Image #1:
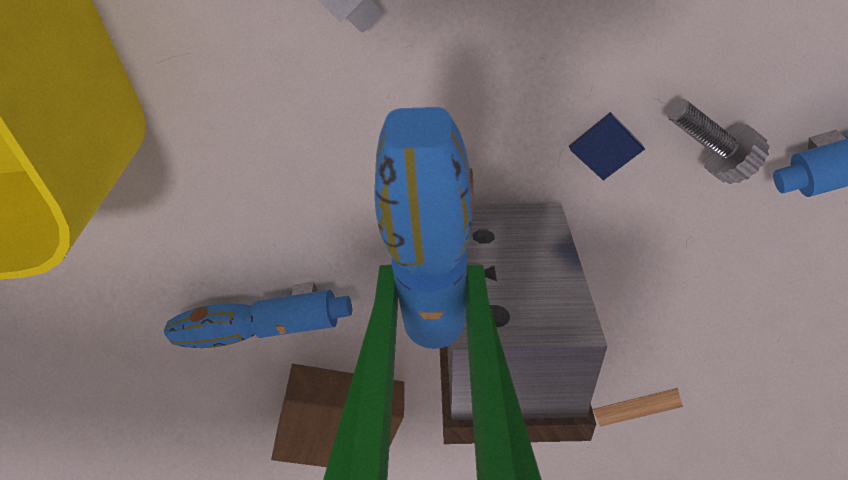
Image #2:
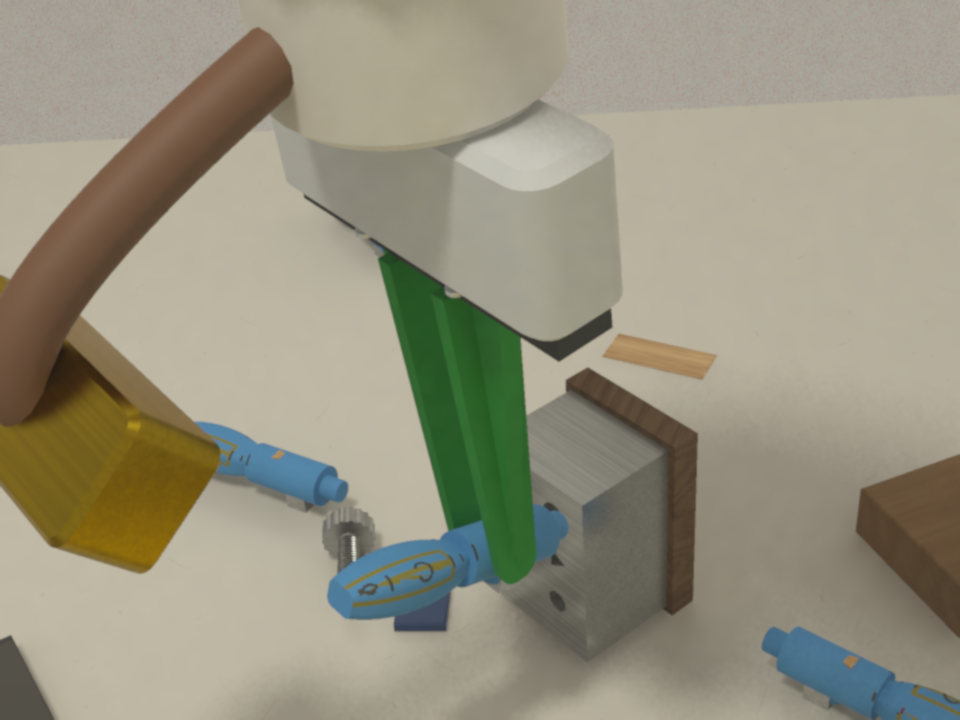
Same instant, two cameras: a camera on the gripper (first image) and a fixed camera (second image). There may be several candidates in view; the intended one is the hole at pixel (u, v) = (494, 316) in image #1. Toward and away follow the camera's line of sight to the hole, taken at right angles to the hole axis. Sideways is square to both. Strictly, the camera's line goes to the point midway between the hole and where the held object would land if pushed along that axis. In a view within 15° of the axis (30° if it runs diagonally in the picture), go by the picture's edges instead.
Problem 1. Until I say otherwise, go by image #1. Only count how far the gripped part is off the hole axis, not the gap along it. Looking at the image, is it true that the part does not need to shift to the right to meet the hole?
No
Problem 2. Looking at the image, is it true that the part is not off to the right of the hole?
Yes
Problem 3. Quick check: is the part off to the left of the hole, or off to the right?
It's off to the left.
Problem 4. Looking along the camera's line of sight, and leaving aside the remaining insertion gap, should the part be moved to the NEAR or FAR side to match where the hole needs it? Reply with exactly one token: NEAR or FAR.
FAR
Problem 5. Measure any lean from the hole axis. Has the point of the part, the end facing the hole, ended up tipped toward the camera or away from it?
Away from it
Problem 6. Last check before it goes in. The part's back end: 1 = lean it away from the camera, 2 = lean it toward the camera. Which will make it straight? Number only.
1
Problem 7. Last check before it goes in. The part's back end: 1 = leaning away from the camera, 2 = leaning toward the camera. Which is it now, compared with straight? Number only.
2
